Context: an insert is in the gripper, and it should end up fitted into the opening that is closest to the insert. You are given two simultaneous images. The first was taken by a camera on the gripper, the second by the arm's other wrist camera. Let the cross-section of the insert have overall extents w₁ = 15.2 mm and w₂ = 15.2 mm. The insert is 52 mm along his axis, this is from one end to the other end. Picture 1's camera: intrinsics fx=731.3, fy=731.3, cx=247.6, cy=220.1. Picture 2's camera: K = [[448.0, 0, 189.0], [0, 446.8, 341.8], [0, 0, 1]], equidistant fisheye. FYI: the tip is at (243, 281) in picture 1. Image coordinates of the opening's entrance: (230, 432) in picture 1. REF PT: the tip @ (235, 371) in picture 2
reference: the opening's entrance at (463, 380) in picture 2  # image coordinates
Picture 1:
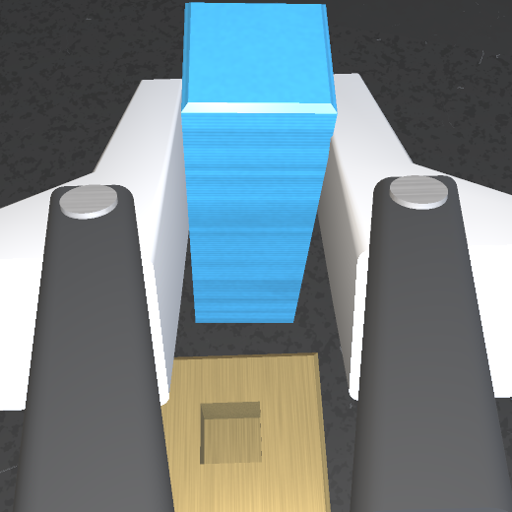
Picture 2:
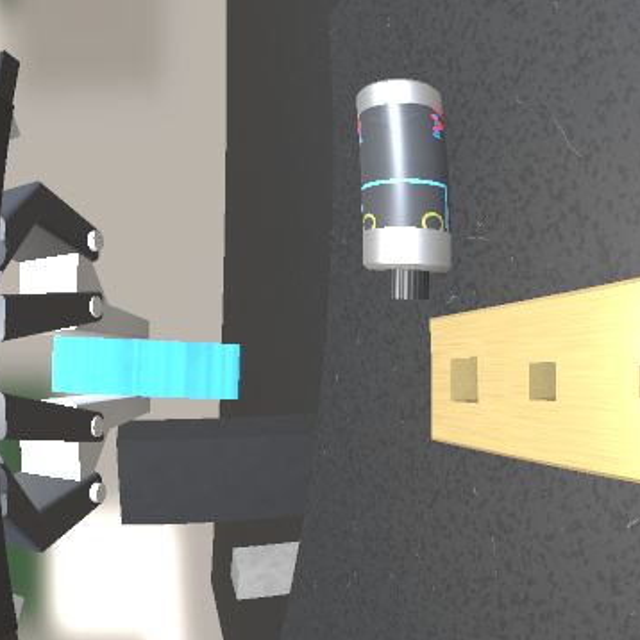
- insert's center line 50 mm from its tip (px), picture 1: (257, 63)
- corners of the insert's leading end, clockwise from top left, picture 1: (201, 244), (284, 244), (288, 320), (200, 320)
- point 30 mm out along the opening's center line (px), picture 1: (224, 393)
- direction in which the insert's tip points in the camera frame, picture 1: [-0.03, 0.52, 0.85]
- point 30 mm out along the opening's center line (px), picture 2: (396, 384)
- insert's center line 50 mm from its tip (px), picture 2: (63, 364)
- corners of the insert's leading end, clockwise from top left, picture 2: (231, 349), (241, 347), (239, 396), (229, 393)
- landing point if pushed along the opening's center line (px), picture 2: (463, 364)
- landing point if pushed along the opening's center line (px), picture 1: (252, 432)

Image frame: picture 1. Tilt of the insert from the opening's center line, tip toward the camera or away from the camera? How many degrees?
away, 1°

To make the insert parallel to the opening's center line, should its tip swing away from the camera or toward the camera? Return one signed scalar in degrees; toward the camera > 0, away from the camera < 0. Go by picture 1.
+1

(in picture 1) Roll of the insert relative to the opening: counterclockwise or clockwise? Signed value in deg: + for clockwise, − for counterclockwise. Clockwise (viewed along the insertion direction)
0

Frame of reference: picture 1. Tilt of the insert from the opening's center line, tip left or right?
left

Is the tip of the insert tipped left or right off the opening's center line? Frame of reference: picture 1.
left

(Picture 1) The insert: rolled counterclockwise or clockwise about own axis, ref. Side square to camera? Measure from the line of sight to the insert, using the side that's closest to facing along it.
counterclockwise

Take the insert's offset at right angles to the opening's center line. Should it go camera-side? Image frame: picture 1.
No.

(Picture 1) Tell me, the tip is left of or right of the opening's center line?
right
